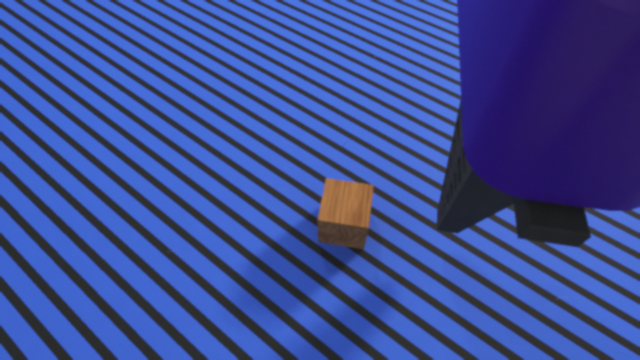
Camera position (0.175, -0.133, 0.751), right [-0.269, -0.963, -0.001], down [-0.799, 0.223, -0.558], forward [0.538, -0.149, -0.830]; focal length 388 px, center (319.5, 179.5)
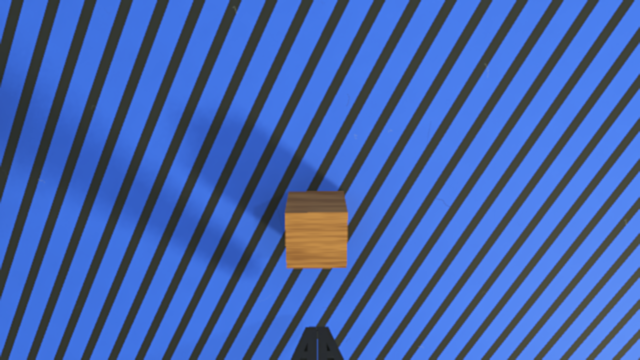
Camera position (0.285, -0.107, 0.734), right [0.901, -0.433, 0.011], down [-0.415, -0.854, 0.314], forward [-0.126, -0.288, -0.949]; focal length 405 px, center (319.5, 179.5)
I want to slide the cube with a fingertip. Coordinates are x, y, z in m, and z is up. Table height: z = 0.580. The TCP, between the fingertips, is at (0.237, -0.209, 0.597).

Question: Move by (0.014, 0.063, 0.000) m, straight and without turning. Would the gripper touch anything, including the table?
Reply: Yes

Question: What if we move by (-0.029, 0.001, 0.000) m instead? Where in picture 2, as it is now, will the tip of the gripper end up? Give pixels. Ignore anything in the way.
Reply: (253, 358)

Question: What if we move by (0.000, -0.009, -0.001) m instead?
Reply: (326, 350)
